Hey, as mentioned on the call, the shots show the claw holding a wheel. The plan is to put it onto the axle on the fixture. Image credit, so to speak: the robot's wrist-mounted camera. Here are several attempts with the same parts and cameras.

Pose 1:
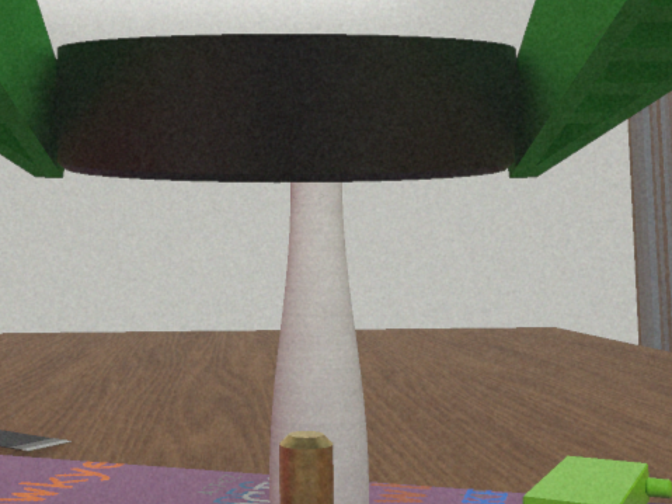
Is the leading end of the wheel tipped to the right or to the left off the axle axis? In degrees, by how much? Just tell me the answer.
left, 0.4°
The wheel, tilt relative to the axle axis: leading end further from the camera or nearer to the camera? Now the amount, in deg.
further, 9.1°
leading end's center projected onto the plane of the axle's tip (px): (287, 436)

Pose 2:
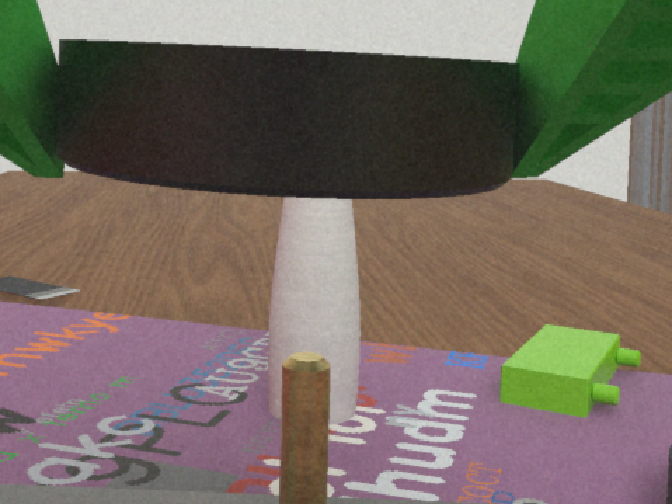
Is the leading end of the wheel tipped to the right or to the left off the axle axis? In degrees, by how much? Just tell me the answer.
left, 1.7°
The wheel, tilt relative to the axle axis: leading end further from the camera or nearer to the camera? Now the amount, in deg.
further, 1.5°
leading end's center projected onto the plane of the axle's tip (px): (278, 373)

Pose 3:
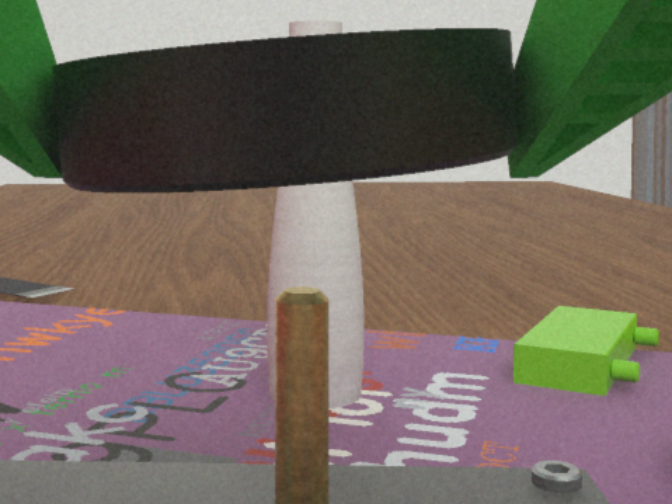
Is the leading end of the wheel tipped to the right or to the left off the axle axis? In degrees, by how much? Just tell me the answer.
right, 4.4°
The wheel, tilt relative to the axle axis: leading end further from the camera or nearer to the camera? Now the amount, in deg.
further, 0.7°
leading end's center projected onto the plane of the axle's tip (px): (290, 283)
